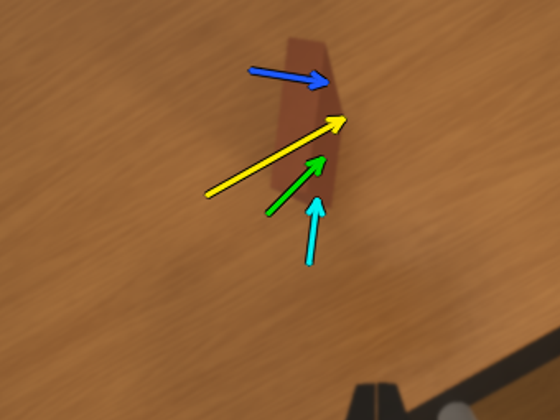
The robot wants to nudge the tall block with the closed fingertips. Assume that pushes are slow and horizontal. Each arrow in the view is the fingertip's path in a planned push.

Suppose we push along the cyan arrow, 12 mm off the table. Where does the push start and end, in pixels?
From (309, 263) to (317, 200)

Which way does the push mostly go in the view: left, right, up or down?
up

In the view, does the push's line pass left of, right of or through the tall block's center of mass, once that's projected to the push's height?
Through it

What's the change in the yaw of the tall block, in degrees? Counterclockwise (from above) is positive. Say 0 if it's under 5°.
0
